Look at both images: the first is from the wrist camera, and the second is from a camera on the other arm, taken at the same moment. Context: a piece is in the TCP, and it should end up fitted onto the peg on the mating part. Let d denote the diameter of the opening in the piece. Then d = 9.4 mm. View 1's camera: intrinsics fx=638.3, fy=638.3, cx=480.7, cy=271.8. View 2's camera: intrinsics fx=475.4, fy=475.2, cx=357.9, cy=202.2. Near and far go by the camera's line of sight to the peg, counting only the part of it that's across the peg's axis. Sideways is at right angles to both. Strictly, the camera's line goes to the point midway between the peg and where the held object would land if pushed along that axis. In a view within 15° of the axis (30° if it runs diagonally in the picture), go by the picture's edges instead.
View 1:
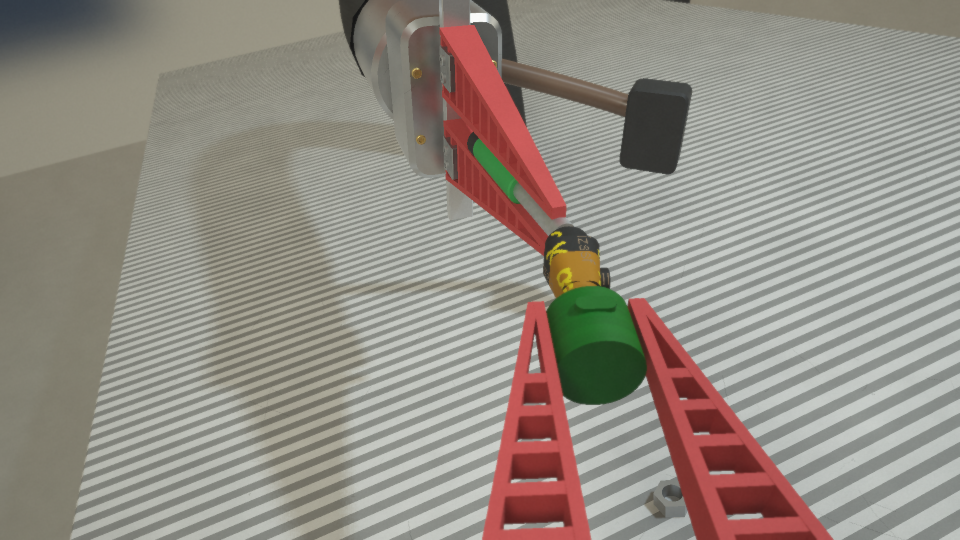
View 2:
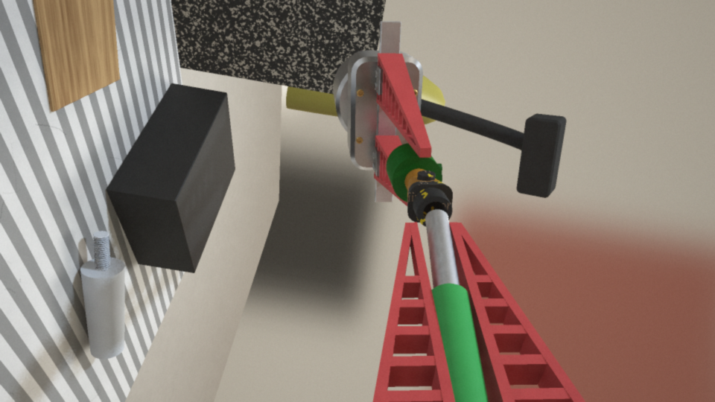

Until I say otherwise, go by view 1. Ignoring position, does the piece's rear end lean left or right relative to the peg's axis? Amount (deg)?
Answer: left, 15.7°
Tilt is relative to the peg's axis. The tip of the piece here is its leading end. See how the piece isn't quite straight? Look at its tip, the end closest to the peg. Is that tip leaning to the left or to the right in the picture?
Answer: Right
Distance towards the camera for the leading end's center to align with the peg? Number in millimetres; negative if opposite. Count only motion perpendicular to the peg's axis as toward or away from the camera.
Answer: -1
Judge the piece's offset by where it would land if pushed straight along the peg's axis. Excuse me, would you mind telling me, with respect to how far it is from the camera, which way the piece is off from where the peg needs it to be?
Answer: Too near the camera
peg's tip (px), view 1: (564, 235)
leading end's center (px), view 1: (566, 244)
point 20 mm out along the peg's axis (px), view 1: (591, 264)
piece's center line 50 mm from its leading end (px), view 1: (595, 353)
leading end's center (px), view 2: (434, 212)
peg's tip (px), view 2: (436, 218)
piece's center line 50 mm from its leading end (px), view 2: (411, 170)
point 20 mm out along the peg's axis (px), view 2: (432, 187)
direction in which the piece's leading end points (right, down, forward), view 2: [0.08, 0.40, -0.91]
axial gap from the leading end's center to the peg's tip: 6 mm
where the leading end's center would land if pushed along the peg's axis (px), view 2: (436, 221)
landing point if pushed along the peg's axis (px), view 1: (559, 236)
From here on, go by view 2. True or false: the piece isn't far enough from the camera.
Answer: False
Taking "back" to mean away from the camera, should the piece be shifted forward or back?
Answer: forward
